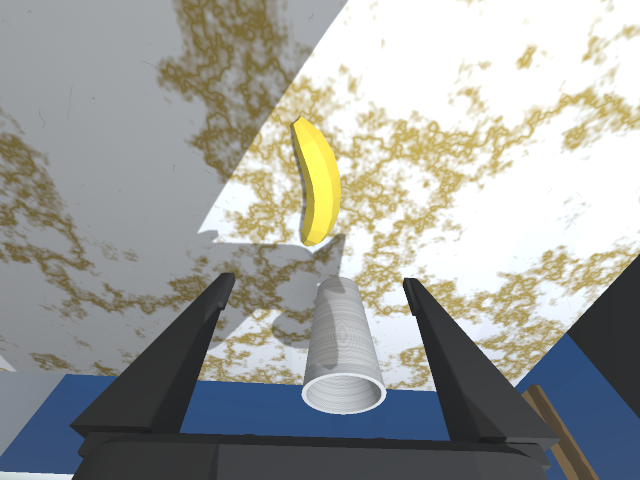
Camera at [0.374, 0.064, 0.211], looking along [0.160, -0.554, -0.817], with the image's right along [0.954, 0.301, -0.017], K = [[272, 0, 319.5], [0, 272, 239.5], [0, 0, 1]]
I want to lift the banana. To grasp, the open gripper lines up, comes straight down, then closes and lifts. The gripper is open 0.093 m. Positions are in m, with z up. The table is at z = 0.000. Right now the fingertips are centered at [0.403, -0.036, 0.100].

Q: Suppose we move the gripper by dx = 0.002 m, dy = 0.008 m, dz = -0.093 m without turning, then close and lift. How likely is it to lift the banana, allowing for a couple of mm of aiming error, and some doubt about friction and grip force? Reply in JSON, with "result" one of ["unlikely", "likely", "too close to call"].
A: {"result": "likely"}

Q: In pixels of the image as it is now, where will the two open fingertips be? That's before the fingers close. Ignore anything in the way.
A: [269, 192] and [382, 195]

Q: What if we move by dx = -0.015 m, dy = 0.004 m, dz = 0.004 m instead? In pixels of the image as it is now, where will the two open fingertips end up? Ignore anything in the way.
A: [206, 269] and [383, 274]

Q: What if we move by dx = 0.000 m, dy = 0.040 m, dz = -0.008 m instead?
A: [249, 208] and [436, 214]

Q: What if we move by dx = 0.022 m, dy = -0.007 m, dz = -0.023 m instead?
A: [277, 266] and [420, 270]

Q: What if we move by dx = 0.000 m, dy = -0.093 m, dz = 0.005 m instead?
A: [217, 370] and [344, 374]

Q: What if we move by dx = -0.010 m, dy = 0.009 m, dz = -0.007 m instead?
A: [221, 252] and [390, 256]

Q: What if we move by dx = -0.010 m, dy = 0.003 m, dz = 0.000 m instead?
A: [216, 268] and [388, 273]

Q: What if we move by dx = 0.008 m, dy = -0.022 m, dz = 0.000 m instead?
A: [244, 305] and [398, 309]

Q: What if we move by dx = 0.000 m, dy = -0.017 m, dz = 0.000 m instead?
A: [231, 296] and [389, 300]
